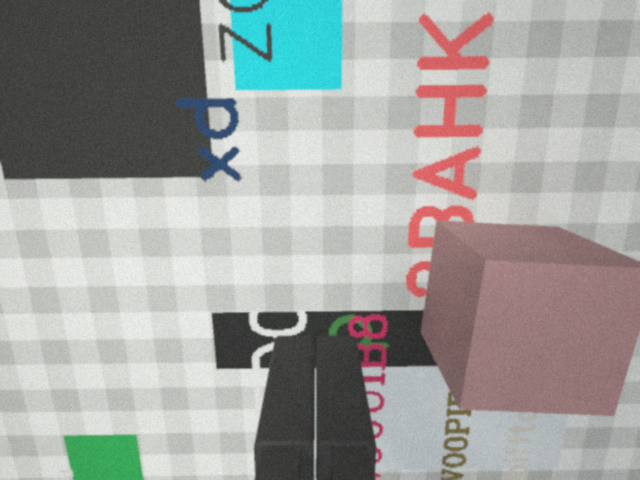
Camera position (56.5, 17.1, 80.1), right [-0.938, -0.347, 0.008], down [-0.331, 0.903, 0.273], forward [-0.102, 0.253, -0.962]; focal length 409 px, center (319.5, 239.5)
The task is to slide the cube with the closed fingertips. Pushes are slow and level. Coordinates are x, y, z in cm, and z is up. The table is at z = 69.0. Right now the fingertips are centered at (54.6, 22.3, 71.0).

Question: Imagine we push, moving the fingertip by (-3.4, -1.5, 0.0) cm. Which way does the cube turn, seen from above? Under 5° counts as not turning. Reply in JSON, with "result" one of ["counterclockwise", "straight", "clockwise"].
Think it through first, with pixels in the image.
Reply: The push goes from (315, 350) to (464, 343).
In the image, it goes mostly right.
The center of mass is at (515, 307). Projected to the push's height, it's at (519, 311).
The push's line passes below the center of mass.
Pushing right, below the center of mass, turns it counterclockwise.
Answer: {"result": "counterclockwise"}

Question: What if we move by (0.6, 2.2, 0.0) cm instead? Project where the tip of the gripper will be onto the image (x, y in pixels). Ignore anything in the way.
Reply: (266, 412)

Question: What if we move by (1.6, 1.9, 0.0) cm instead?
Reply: (233, 394)
